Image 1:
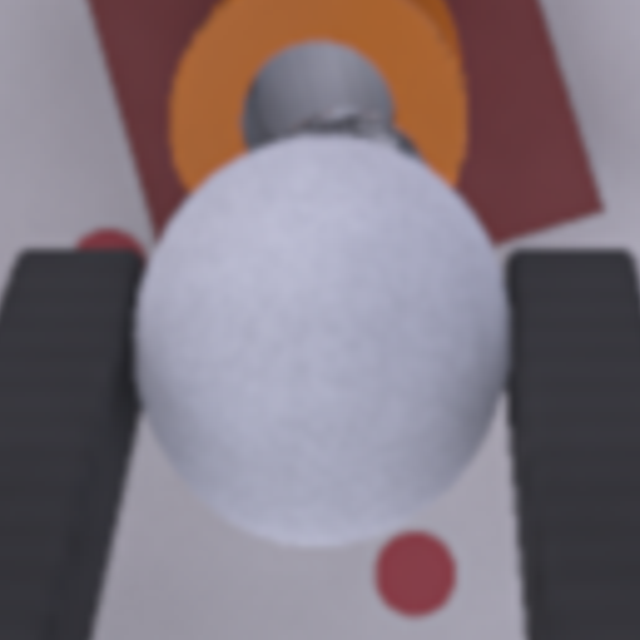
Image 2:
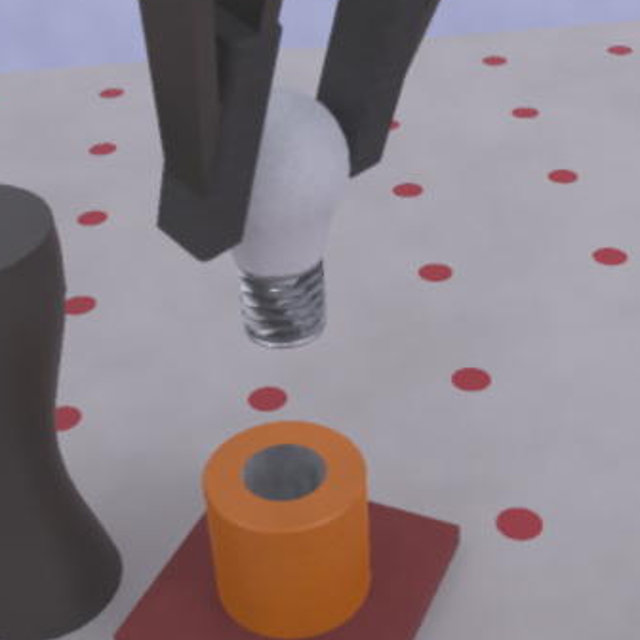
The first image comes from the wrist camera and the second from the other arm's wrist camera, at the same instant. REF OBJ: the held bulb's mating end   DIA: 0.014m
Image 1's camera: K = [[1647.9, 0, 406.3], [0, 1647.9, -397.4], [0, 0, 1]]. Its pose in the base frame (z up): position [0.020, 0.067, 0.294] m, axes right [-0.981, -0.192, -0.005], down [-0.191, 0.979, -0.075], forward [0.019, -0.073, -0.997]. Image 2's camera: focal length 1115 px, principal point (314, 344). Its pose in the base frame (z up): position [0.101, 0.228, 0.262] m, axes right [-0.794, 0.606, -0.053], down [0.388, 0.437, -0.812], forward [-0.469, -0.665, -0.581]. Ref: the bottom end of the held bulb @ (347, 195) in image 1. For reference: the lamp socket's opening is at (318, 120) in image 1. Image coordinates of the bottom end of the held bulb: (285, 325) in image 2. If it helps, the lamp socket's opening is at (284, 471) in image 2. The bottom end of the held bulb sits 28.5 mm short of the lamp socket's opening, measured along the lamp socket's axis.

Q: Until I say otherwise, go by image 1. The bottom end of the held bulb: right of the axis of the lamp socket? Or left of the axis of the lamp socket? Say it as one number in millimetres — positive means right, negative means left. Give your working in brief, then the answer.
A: Leading end at (347, 195), lamp socket at (318, 120)
Gap along the axis ≈ 28.5 mm
Pushed straight in, it lands at (359, 112)
Its miss has a component of 40.9 px right
Scale that way ≈ 10.39 px/mm
Offset = 40.9 / 10.39 = 3.9 mm
Answer: 3.9
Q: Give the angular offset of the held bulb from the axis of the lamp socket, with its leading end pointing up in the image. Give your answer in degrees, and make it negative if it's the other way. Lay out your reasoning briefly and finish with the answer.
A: Leading end at (347, 195)
30 mm back along its center line: (322, 338)
If it were straight, that would be at (327, 335)
The difference has a component of 2.7 px down in the image
At about 16.94 px/mm, that's 2.7 / 16.94 = 0.2 mm
Its tail end leans asin(0.2 / 30) = 0° that way
Answer: 0
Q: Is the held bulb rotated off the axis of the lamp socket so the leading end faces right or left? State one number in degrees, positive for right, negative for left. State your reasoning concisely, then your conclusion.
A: Leading end at (347, 195)
30 mm back along its center line: (322, 338)
If it were straight, that would be at (327, 335)
The difference has a component of 5.1 px left
At about 16.44 px/mm, that's 5.1 / 16.44 = 0.3 mm
Its tail end leans asin(0.3 / 30) = 1° that way, so its leading end points right
Answer: 1
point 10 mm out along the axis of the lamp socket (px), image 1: (311, 146)
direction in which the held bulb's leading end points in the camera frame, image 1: [0.02, 0.07, 1.00]
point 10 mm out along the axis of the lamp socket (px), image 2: (280, 427)
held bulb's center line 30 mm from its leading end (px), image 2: (270, 158)
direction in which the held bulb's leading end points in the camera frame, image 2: [0.06, 0.81, 0.59]
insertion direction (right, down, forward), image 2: [0.05, 0.81, 0.58]
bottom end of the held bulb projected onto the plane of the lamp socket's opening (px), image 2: (296, 458)
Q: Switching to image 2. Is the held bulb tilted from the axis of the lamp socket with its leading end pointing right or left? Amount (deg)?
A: 0 degrees
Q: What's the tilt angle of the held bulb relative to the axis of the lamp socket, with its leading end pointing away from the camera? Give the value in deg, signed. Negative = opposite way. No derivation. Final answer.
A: 1
